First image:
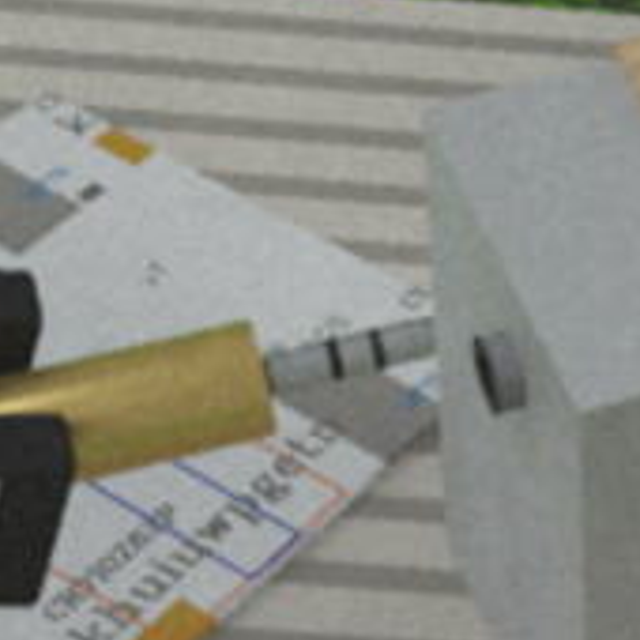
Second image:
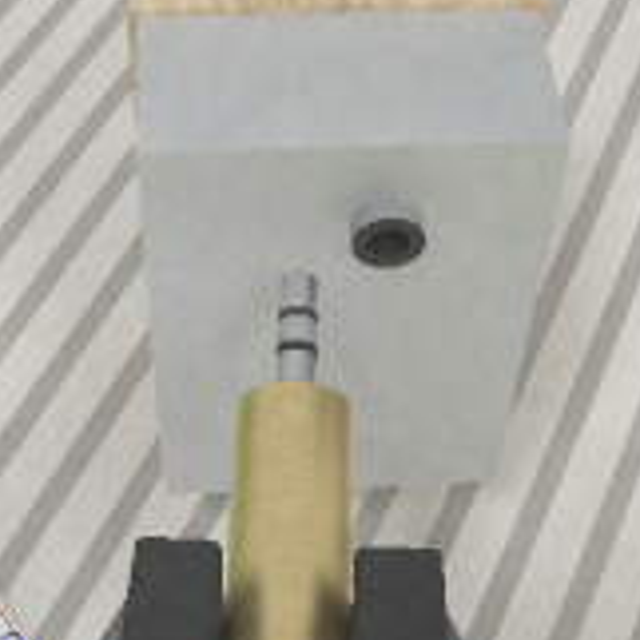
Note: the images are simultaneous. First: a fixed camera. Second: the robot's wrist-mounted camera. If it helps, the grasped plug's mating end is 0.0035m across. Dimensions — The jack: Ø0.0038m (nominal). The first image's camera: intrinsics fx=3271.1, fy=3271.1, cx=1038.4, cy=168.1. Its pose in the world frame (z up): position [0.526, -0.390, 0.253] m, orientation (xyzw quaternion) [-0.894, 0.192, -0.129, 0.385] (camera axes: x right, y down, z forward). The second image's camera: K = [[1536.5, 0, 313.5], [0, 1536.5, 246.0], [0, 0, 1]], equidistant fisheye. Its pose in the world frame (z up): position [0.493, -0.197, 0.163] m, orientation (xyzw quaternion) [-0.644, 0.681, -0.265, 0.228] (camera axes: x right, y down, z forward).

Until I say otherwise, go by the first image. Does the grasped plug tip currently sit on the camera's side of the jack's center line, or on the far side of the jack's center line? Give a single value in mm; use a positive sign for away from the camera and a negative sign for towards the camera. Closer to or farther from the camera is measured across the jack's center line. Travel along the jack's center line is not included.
7.0
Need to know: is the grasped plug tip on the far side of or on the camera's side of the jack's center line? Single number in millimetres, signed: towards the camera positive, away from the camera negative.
-7.0
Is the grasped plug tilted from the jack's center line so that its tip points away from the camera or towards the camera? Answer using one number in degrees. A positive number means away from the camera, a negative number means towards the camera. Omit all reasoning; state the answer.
-6
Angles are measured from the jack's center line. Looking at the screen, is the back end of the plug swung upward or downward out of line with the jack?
upward
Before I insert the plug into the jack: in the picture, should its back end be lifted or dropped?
Dropped
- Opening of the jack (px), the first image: (486, 375)
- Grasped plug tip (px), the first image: (433, 335)
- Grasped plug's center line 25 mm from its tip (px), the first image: (126, 409)
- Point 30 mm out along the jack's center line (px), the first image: (114, 480)
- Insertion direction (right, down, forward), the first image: [0.89, -0.24, 0.38]
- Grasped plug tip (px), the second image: (299, 278)
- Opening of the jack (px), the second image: (388, 243)
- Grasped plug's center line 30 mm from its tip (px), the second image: (287, 587)
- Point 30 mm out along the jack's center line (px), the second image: (426, 537)
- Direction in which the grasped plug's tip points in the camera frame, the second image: [0.03, -0.79, 0.61]
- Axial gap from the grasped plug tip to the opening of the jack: 1.9 mm
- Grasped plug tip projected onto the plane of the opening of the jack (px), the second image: (298, 262)
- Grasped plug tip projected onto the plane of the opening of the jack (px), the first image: (455, 329)
